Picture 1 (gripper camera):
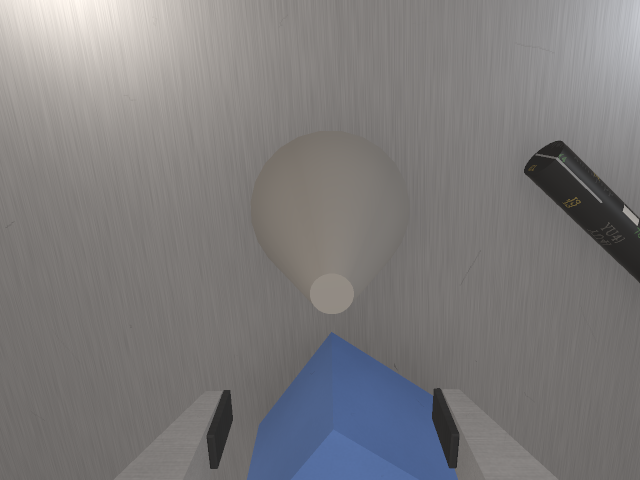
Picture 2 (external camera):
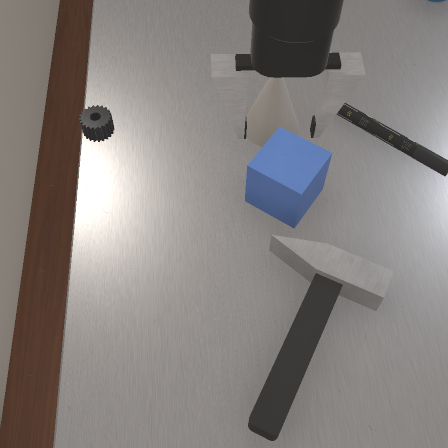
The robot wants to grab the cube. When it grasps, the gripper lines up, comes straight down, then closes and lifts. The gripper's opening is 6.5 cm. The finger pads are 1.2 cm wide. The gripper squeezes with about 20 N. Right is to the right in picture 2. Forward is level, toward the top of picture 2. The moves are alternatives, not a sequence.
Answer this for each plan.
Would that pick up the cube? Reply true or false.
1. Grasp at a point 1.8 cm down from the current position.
false
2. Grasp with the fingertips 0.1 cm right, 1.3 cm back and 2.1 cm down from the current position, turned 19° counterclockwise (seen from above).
false
